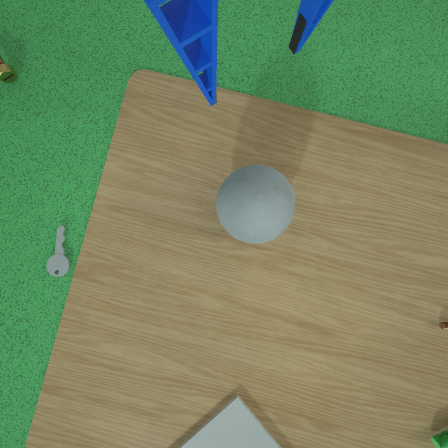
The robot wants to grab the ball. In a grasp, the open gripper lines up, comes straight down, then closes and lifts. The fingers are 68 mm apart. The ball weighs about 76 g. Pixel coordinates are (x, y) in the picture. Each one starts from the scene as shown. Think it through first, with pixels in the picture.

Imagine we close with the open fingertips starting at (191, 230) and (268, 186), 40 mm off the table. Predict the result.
Way in: a finger hits the ball at (275, 185).
Answer: A finger hits the ball on the way in.

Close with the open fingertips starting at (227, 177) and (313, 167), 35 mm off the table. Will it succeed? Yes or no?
Way in: a finger hits the ball at (228, 179).
Answer: No

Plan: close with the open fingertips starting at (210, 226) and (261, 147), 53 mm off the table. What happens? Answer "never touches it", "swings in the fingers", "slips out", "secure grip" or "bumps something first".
Way in: clear.
The fingers overlap it by 5 mm from their tips.
They meet a corner or a slope.
That's too steep for friction to hold.
Answer: slips out
